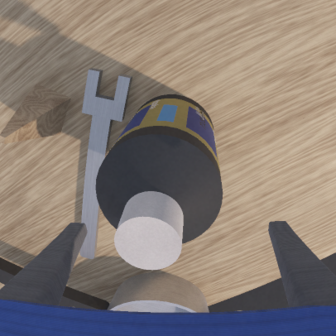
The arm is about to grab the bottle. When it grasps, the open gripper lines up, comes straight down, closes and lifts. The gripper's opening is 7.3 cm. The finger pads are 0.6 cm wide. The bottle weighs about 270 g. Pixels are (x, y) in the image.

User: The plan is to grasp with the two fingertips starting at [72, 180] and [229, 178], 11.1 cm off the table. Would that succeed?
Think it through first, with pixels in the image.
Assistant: Way in: clear.
The fingers overlap it by 0.2 cm from their tips.
They meet a corner or a slope.
That's too steep for friction to hold.
Answer: No.
